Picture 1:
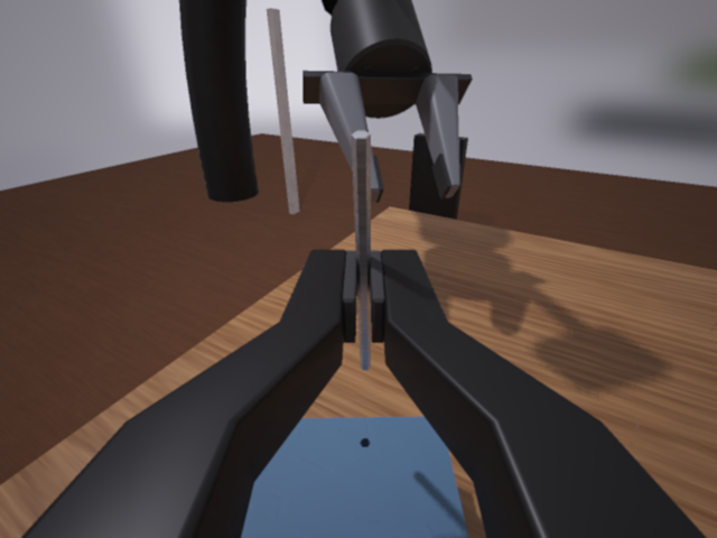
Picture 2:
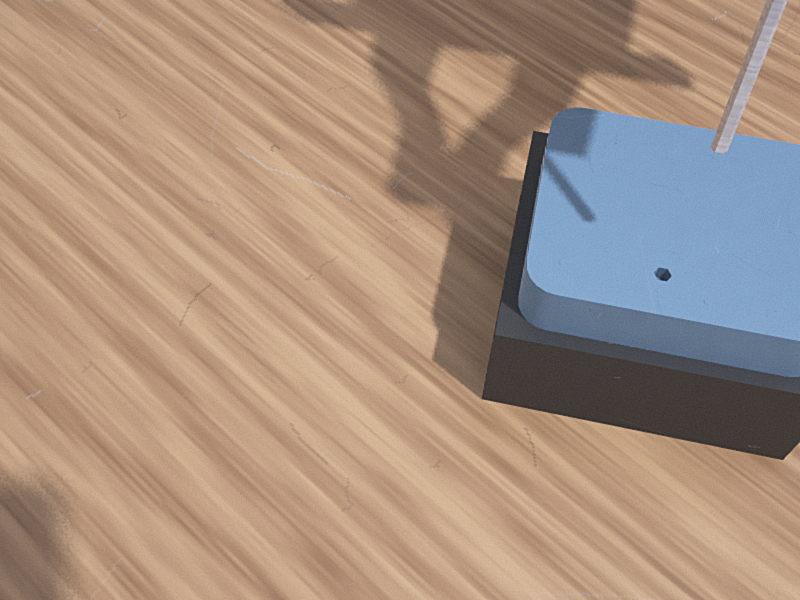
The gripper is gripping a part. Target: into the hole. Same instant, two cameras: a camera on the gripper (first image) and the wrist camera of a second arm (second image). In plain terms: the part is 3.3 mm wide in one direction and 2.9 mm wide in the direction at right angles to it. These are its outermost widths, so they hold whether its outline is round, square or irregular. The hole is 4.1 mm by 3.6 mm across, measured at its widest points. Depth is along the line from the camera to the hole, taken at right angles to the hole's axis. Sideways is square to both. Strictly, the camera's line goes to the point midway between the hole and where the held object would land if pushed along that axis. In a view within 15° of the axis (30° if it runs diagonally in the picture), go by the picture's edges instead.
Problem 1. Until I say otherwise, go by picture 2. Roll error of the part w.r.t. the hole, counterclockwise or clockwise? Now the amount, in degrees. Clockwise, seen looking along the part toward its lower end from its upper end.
clockwise, 1°
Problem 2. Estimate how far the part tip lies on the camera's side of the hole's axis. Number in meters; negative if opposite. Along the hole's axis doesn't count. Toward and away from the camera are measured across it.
-0.001
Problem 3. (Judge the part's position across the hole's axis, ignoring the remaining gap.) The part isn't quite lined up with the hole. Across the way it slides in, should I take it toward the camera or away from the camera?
toward
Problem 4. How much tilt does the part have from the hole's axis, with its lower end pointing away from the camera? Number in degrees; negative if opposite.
-14
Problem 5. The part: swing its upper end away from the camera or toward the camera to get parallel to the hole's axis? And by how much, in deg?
toward, 14°
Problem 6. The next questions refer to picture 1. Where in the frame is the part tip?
(365, 366)
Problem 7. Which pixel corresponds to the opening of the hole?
(365, 442)
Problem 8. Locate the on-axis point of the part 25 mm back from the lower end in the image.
(364, 318)
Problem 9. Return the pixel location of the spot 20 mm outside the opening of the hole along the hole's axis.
(365, 407)
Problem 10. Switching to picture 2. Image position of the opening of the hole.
(662, 274)
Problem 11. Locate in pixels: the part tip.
(718, 149)
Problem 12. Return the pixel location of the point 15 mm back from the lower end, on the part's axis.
(745, 80)
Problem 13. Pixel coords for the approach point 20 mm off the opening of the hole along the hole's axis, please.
(687, 220)
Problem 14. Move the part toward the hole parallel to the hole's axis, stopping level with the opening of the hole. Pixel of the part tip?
(662, 271)
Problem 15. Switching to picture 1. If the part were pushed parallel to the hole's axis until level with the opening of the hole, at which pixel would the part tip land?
(365, 445)
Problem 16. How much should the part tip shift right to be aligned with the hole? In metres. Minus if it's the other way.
0.000
